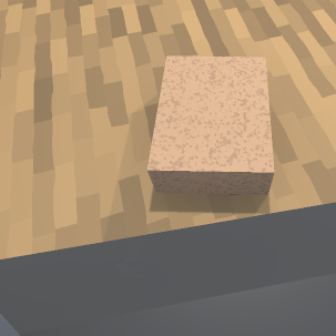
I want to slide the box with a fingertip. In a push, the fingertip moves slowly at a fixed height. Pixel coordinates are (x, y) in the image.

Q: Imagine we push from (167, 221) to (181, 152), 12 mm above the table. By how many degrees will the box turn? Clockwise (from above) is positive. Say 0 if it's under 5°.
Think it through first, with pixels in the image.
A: In the image, it goes mostly up.
The center of mass is at (214, 120).
The push's line passes left of the center of mass.
Pushing up, left of the center of mass, turns it clockwise.
Answer: 7
